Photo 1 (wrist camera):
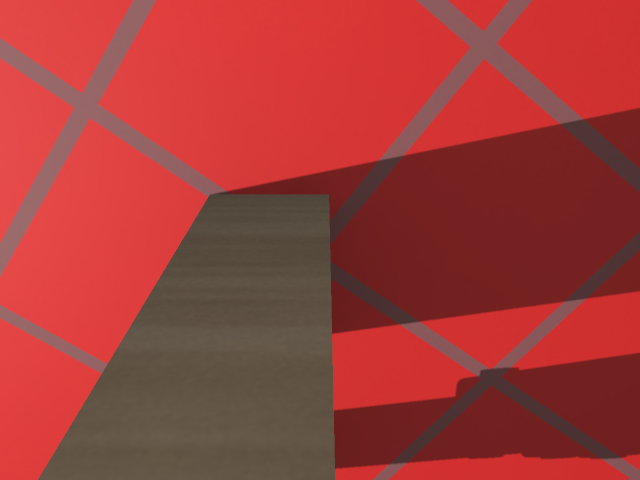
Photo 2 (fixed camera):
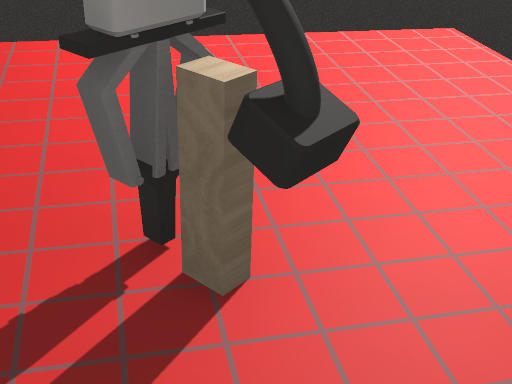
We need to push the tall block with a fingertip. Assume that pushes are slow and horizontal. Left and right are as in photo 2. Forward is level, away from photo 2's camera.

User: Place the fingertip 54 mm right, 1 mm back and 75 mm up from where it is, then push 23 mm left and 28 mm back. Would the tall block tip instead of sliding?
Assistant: Yes
